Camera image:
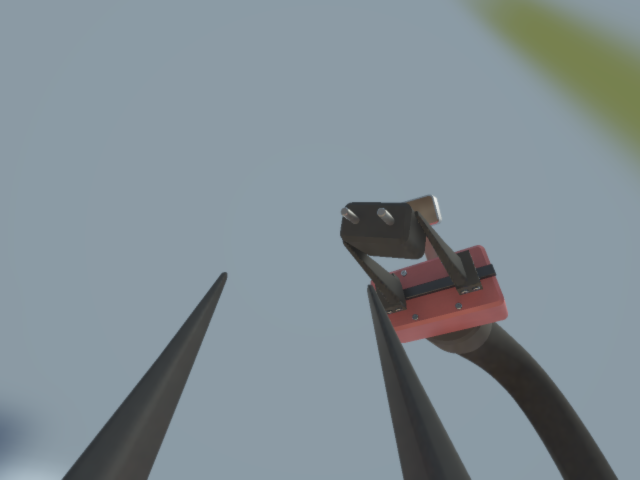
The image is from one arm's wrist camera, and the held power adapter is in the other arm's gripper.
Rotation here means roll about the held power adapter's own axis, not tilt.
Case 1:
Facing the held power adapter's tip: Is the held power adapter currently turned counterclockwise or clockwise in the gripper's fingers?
clockwise

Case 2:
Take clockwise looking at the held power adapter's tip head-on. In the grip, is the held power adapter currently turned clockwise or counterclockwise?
clockwise
